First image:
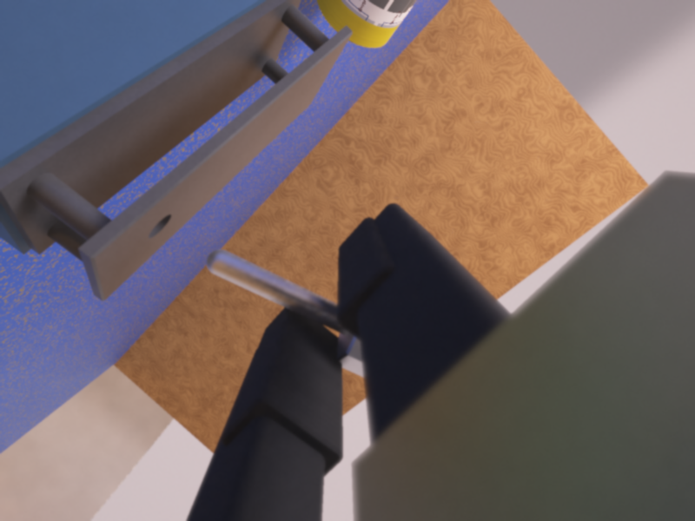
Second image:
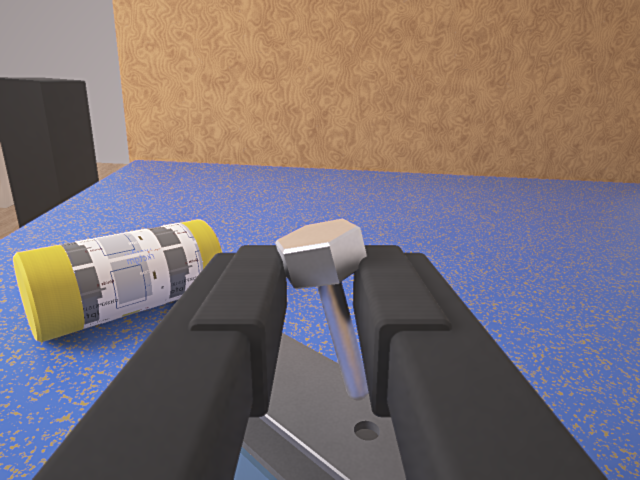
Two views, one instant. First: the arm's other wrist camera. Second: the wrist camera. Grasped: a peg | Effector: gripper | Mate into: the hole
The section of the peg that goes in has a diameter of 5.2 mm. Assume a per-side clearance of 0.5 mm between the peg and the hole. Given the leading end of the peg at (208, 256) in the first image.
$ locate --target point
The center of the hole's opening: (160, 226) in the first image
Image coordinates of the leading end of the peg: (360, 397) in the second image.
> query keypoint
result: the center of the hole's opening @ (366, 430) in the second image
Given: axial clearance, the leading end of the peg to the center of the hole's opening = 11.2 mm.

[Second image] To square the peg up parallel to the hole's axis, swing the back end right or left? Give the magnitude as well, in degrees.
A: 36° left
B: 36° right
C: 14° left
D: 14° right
D

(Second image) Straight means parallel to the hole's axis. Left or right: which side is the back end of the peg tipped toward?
Left

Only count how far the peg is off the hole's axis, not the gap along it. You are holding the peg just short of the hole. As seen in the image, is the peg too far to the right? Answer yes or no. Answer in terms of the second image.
No

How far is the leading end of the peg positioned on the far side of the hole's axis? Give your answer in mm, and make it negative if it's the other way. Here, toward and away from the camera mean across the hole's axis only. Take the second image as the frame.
-2.3
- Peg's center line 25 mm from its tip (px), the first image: (321, 309)
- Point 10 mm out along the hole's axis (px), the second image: (368, 395)
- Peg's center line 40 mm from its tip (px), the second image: (315, 233)
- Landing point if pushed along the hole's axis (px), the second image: (358, 436)
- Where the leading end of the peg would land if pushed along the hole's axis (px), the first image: (161, 219)
